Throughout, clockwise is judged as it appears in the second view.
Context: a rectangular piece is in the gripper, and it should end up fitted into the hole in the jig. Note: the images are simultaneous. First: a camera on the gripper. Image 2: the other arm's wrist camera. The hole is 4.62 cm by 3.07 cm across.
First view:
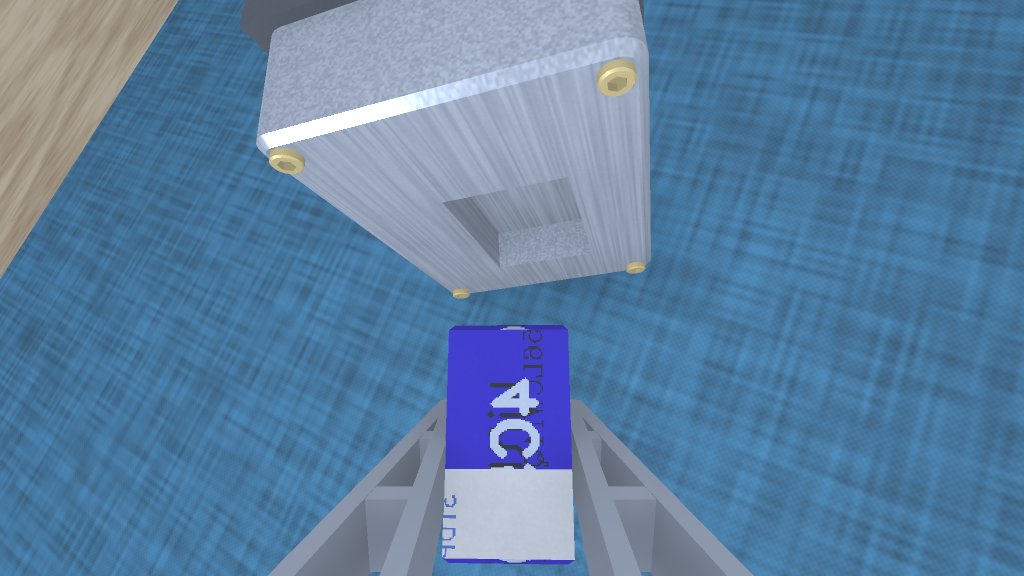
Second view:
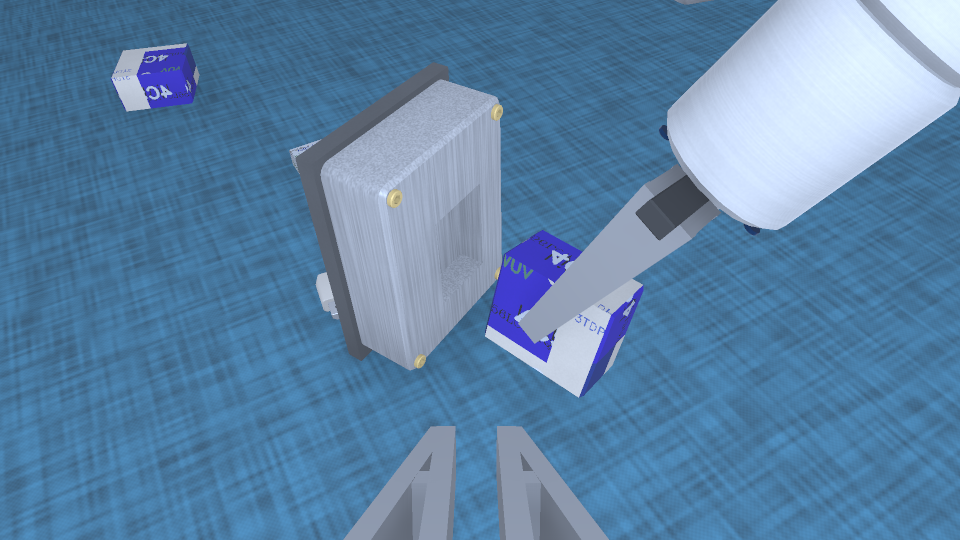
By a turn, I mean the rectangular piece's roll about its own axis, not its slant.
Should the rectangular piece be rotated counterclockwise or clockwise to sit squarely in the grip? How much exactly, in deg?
Clockwise, 2 degrees

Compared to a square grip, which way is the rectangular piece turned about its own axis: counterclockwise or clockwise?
Counterclockwise
